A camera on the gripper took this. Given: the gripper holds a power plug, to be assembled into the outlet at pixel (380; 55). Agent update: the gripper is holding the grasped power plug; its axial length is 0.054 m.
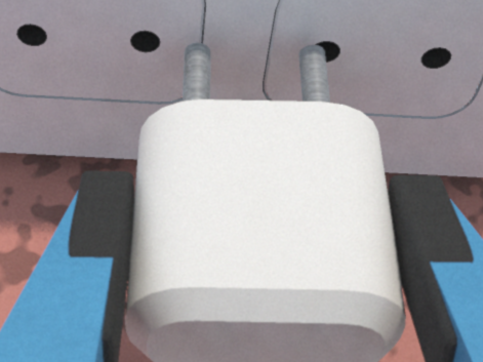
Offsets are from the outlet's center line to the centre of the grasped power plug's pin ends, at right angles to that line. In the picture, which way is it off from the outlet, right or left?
left
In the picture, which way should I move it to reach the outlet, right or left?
right
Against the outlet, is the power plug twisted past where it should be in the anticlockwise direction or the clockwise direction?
anticlockwise
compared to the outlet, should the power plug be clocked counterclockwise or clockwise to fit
clockwise
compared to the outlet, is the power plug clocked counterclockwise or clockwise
counterclockwise
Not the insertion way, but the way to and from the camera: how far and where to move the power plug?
6 mm farther from the camera
